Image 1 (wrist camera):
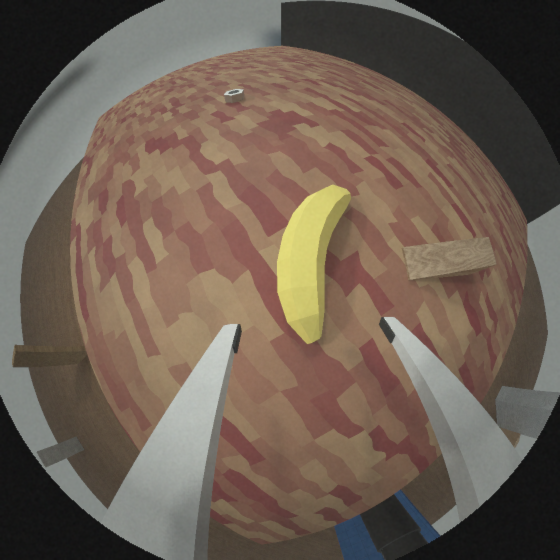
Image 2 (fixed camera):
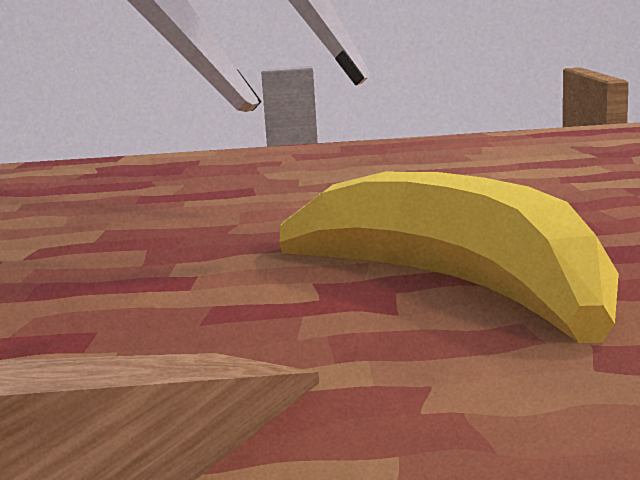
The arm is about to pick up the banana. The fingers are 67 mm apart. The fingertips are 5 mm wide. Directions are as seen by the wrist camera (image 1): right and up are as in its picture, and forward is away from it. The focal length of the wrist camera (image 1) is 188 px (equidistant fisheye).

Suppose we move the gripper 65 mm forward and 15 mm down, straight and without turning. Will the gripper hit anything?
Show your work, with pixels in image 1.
Path of the gripper's tip: (314, 326) to (300, 324)
Height above the table: 58 mm to -8 mm
After 57 mm, a finger hits the table at (256, 327).
Answer: Yes

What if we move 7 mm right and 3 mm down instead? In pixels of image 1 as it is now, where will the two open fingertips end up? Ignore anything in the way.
(256, 334) and (390, 325)

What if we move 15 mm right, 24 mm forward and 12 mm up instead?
(275, 296) and (382, 292)
